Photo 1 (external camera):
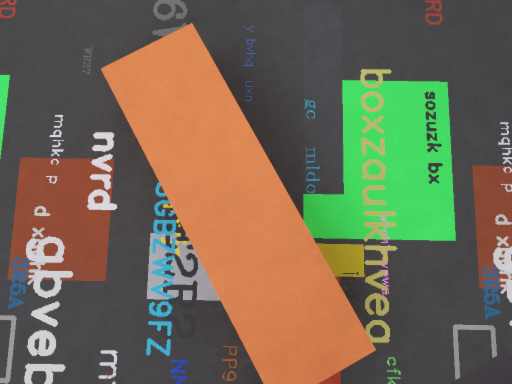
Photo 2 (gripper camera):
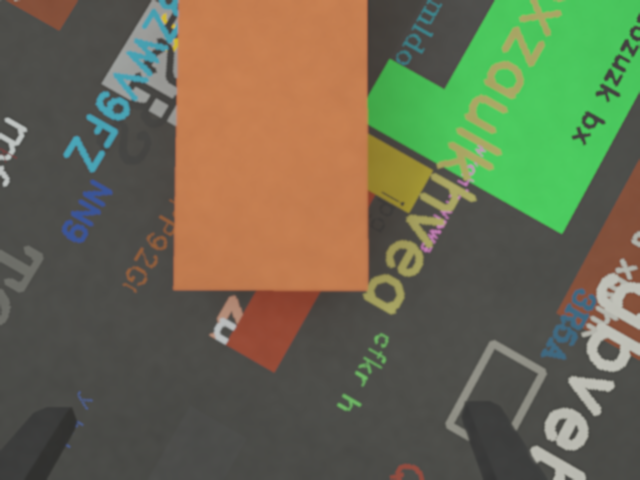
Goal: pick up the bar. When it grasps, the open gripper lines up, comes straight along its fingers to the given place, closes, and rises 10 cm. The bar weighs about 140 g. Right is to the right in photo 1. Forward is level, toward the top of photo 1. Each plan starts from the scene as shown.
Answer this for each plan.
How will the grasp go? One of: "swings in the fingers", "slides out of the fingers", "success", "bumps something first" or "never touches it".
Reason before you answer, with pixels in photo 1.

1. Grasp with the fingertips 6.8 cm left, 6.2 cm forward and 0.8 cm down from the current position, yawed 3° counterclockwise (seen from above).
Open fingertips: [77, 316] and [259, 202]
Their height above the table: 1.6 cm
Way in: a finger hits the bar at [286, 212].
Answer: bumps something first

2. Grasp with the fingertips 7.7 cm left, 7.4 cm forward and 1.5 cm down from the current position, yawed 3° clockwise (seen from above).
Open fingertips: [58, 273] and [241, 183]
Their height above the table: 1.0 cm
Way in: a finger hits the bar at [268, 200].
Answer: bumps something first
